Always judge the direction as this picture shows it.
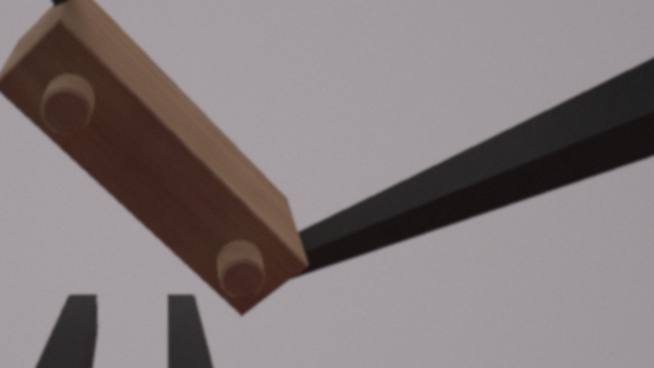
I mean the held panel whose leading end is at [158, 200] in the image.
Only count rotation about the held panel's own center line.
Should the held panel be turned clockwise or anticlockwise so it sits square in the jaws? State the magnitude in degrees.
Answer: Clockwise, 16°

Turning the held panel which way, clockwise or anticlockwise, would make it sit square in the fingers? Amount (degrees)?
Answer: Clockwise, 16°
